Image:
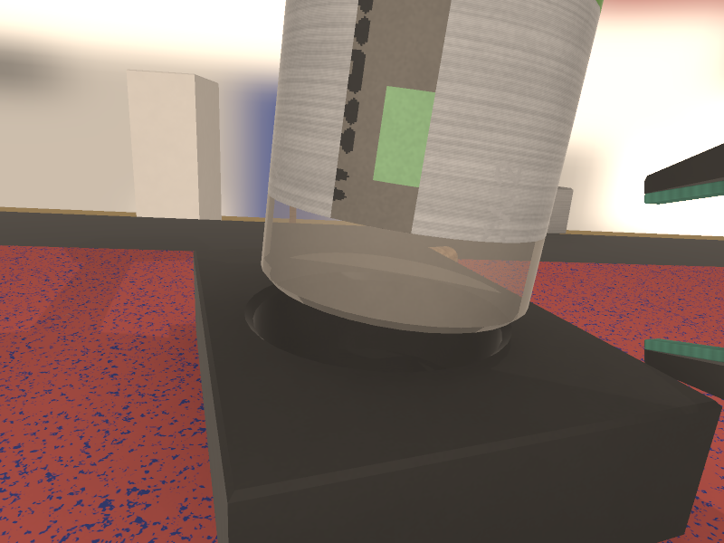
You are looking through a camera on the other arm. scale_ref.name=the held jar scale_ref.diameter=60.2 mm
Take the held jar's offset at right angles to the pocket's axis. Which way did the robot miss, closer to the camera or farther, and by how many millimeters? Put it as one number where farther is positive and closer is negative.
-8 mm
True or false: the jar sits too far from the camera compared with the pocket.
False
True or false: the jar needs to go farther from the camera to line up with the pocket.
True
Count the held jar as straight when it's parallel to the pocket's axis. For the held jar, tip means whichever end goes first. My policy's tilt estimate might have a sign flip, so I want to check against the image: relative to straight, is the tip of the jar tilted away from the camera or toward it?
The tip is tilted toward the camera.
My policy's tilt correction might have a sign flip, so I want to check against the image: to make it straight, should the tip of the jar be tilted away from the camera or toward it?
The tip should be tilted away from the camera.
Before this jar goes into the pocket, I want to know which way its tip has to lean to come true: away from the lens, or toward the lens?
Away from the lens
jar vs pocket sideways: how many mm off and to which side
3 mm, right
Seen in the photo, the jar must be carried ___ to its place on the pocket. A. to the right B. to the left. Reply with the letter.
B
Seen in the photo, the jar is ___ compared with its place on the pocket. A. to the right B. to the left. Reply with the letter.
A
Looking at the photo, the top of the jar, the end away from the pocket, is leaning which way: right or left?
right
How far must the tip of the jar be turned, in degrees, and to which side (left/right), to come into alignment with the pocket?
5 degrees, right
